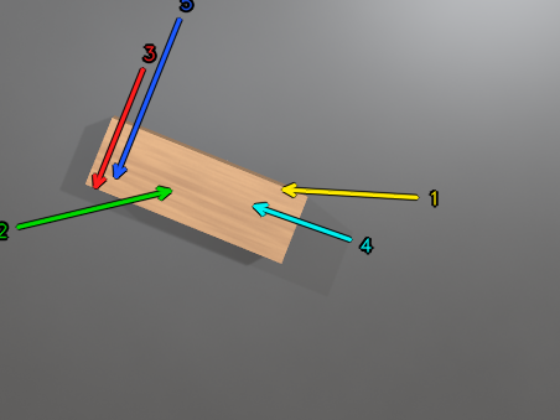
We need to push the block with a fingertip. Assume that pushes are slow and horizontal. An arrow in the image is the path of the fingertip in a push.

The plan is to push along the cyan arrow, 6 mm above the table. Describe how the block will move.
It slides along with almost no turn.
